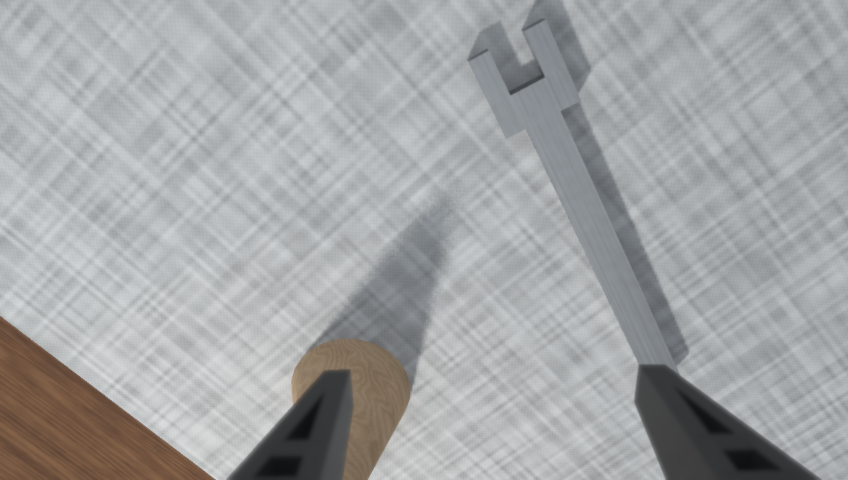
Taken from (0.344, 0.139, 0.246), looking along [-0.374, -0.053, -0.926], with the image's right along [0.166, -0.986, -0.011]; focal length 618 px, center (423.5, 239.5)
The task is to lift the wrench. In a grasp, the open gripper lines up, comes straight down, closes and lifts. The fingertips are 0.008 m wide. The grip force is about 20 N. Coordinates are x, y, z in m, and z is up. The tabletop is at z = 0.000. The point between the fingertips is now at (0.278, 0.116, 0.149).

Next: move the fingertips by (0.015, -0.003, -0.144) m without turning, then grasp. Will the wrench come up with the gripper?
No.

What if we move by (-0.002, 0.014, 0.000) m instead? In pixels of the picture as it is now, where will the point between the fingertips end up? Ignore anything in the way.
(420, 383)

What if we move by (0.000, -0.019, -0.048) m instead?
(549, 286)

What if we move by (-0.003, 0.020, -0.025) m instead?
(393, 315)

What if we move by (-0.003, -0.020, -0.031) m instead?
(562, 330)
